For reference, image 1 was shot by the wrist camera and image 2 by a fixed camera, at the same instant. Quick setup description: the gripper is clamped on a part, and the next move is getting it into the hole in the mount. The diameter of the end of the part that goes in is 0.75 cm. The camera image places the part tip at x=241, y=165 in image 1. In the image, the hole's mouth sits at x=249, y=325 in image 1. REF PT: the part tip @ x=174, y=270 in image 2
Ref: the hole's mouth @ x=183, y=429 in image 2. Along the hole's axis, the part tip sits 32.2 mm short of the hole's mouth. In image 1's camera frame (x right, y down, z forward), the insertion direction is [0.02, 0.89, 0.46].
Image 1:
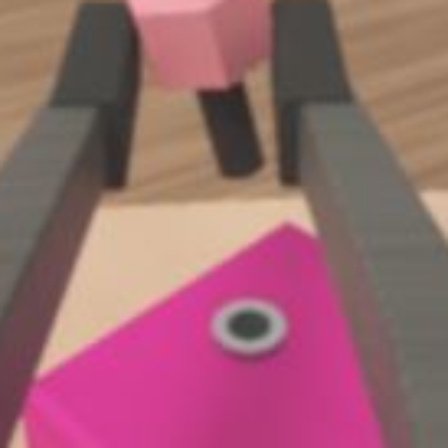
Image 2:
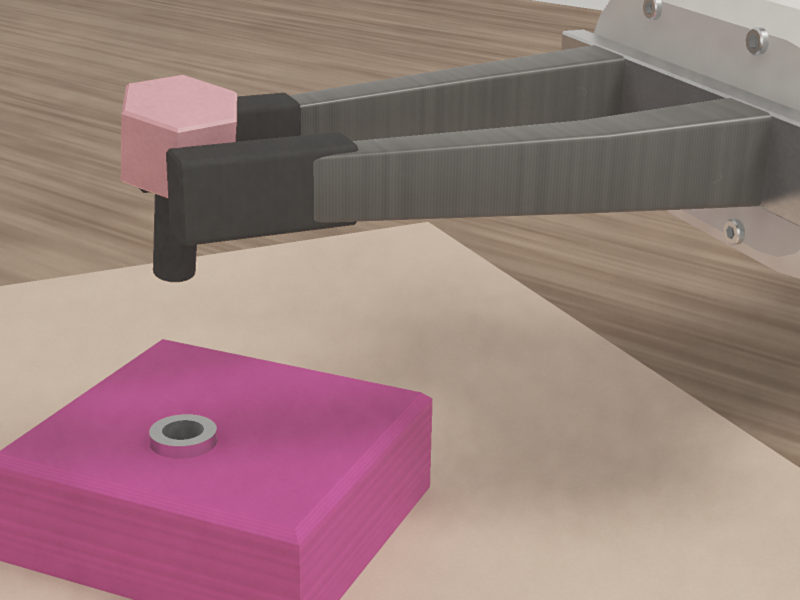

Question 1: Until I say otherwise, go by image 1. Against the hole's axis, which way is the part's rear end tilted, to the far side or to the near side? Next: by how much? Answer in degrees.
1.8° to the near side
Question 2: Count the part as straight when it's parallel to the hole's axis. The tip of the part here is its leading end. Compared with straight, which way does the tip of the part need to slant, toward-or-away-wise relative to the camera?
Toward the camera
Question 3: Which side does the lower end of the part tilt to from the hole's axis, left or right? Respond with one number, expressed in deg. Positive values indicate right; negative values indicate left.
12.3
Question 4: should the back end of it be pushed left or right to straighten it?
right
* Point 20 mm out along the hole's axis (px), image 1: x=248, y=230
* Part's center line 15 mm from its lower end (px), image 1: x=219, y=85
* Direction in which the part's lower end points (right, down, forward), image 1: [0.23, 0.85, 0.47]
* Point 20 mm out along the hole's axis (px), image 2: x=177, y=331
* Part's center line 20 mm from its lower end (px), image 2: x=178, y=170
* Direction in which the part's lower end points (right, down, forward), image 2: [-0.12, 0.83, 0.55]
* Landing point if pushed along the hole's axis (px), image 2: x=182, y=432
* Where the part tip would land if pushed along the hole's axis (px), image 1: x=243, y=323
